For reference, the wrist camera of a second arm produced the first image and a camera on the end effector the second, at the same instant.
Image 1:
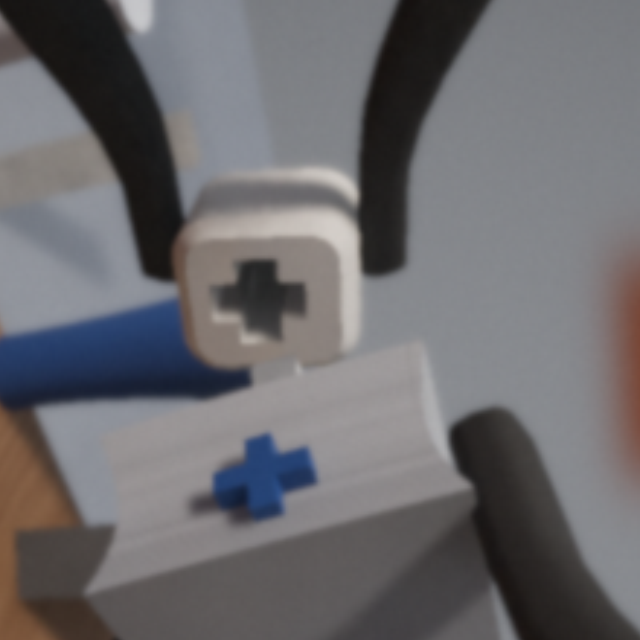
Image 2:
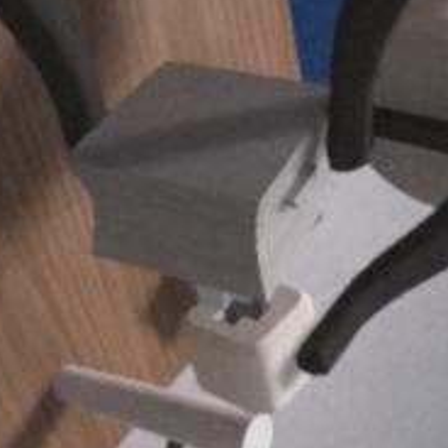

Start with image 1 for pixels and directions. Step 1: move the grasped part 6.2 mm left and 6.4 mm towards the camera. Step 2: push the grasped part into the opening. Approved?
No. Swing the grasped part's back end 9.7° left, pivoting on its tip. Twist it 12.6° clockwise, as seen from its back end. Then make that move, and slide it straight in.

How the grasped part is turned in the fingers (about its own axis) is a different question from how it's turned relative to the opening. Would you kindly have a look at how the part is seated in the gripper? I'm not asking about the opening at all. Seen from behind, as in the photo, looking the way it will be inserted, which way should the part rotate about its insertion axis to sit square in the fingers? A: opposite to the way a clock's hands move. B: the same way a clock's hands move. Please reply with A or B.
A

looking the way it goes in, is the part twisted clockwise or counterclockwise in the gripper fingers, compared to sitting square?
clockwise
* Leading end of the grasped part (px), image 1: [287, 394]
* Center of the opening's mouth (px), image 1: [258, 302]
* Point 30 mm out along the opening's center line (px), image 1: [229, 430]
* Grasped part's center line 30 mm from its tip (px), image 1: [310, 563]
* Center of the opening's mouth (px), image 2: [241, 304]
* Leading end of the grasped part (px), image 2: [226, 286]
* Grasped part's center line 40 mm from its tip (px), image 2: [206, 125]
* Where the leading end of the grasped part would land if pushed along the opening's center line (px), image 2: [236, 330]
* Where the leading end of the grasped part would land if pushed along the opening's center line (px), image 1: [294, 346]

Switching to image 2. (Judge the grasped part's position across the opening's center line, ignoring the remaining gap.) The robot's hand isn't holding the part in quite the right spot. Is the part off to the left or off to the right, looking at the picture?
It's off to the left.

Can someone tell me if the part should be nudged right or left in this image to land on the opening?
It should be nudged right.
